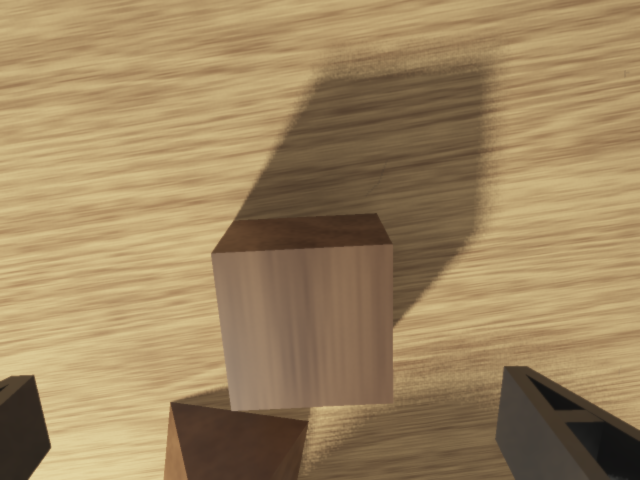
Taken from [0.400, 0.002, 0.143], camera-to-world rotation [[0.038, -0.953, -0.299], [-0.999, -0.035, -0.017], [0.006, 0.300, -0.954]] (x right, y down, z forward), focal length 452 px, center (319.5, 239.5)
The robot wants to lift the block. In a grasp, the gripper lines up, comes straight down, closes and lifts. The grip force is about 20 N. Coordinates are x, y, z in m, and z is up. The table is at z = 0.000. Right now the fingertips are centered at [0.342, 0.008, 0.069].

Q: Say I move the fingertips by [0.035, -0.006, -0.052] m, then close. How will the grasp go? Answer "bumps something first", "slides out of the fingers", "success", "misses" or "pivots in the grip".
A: misses

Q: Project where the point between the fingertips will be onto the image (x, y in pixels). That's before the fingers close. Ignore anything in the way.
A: [310, 182]

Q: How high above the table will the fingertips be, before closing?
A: 0.017 m

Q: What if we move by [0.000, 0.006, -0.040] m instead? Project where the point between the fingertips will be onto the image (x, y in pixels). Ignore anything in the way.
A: [265, 313]

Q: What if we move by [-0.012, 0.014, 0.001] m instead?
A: [197, 459]
